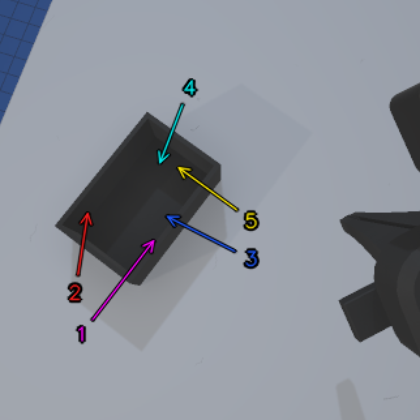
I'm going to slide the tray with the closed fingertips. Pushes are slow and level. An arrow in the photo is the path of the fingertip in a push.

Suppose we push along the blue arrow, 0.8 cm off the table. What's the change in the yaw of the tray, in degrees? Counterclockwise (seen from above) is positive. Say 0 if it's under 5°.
0
